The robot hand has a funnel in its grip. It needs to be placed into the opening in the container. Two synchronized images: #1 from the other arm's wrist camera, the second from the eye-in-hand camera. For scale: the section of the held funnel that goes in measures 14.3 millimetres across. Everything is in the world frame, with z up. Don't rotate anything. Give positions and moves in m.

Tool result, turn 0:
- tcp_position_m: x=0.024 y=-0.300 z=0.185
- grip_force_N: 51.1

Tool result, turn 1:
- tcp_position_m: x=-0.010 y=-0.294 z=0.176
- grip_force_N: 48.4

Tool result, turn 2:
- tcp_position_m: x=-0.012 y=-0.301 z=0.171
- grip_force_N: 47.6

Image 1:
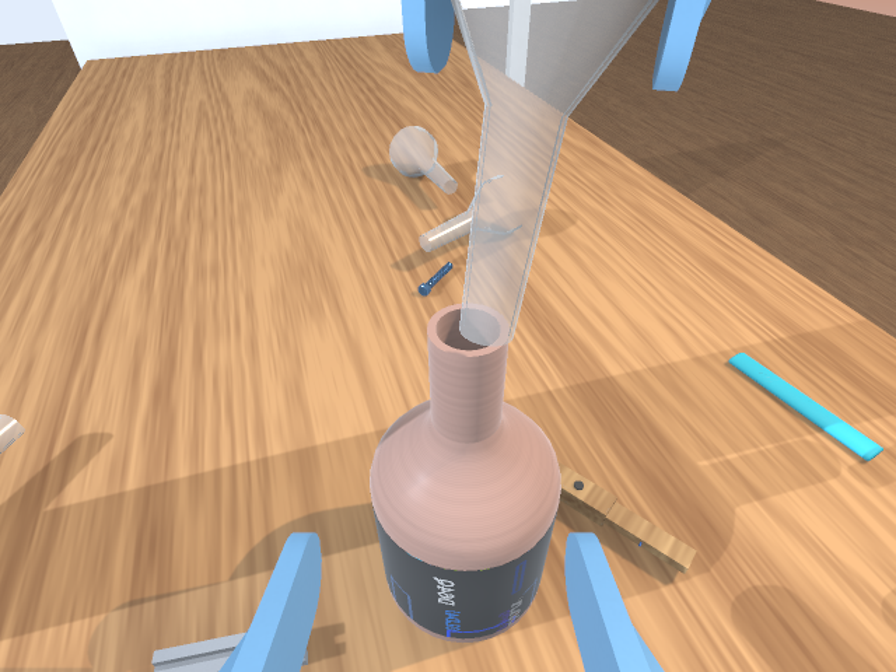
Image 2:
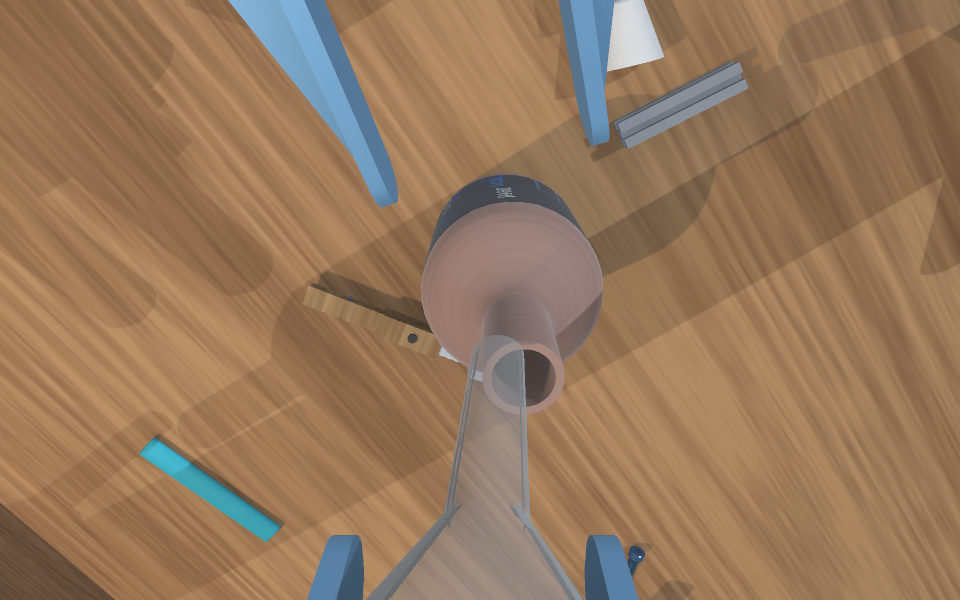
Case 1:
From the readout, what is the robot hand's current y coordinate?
-0.301
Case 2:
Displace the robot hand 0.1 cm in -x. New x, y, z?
x=-0.013 y=-0.301 z=0.171
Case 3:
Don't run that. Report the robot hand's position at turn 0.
x=0.024 y=-0.300 z=0.185
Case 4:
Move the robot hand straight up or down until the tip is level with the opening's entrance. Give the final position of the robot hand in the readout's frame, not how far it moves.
x=-0.012 y=-0.301 z=0.162
